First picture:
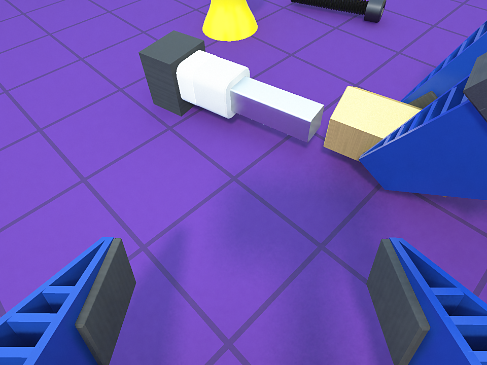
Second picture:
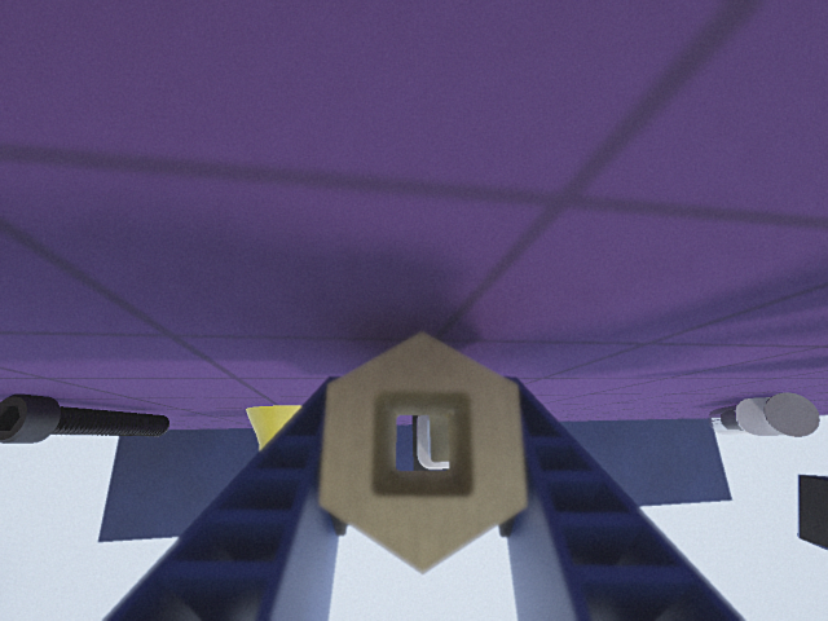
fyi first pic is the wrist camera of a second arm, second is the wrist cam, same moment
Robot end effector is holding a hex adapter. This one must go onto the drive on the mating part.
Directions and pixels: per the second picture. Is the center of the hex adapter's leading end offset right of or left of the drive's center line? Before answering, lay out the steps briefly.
Leading end at (422, 442), drive at (453, 436)
Gap along the axis ≈ 6.7 mm
Pushed straight on, it lands at (422, 442)
Its miss has a component of 31.4 px left
Scale that way ≈ 3.76 px/mm
Offset = 31.4 / 3.76 = 8.4 mm
So: left
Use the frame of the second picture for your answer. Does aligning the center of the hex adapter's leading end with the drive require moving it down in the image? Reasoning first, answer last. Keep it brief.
Leading end at (422, 442), drive at (453, 436)
Gap along the axis ≈ 6.7 mm
Pushed straight on, it lands at (422, 442)
Its miss has a component of 6.3 px down in the image
Scale that way ≈ 3.95 px/mm
Offset = 6.3 / 3.95 = 1.6 mm
So: no
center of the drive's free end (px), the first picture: (315, 124)
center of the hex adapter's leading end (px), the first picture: (339, 116)
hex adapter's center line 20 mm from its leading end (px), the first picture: (385, 133)
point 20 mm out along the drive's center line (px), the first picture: (360, 141)
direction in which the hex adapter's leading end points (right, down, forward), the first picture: [-0.83, -0.42, 0.37]
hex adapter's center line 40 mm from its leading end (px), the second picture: (422, 442)
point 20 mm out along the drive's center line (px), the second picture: (460, 434)
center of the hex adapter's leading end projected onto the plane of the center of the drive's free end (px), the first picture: (324, 110)
